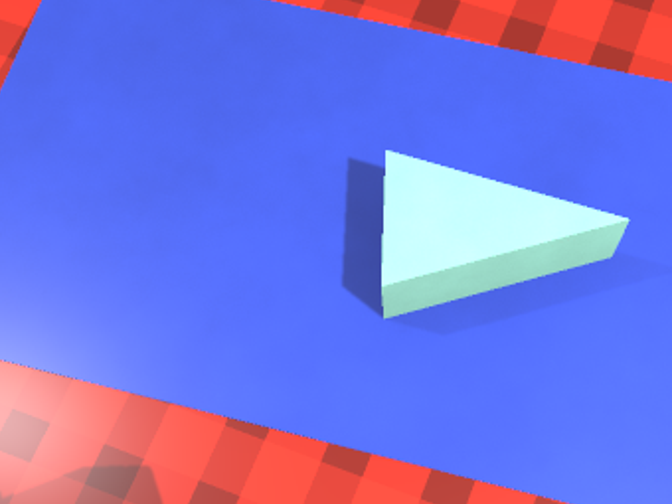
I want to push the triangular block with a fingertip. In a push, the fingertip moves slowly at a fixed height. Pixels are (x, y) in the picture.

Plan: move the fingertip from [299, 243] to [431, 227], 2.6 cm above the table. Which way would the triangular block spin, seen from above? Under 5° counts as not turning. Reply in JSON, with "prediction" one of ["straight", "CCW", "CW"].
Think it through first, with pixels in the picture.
In the picture, it goes mostly right.
The center of mass is at [463, 237]. Projected to the push's height, it's at [464, 223].
The push's line passes through the center of mass.
Pushing right, through the center of mass, slides it with almost no turn.
Answer: {"prediction": "straight"}
